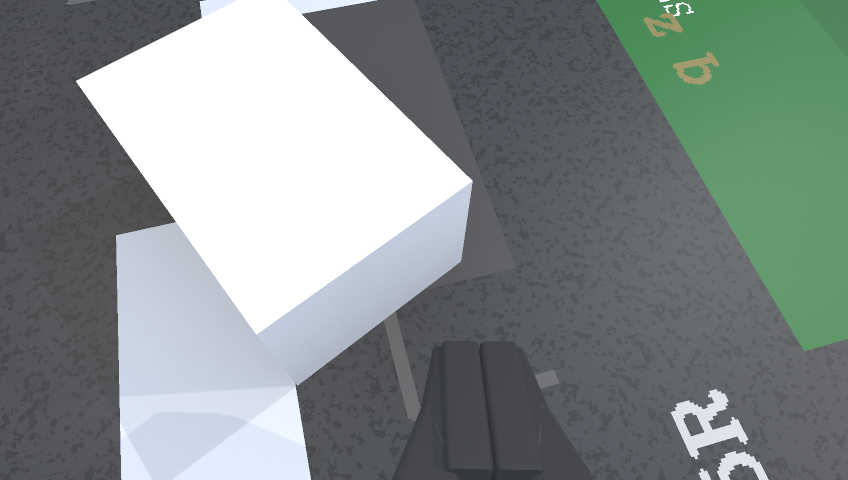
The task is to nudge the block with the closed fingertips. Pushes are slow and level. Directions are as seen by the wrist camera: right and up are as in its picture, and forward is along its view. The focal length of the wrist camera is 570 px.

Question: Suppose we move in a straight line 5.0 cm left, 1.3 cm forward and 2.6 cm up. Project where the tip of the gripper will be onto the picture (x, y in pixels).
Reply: [237, 247]

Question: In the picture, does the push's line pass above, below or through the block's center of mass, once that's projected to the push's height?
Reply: Below it

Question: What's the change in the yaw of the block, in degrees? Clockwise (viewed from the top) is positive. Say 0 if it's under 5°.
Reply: 26
